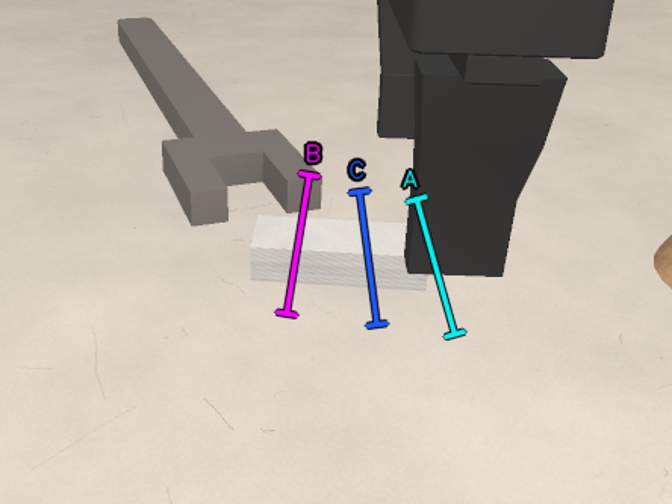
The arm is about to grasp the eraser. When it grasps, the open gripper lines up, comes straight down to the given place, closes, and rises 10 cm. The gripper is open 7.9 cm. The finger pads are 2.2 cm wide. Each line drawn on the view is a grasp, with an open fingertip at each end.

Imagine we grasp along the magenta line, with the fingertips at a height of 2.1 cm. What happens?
The fingers miss it, and close on air.
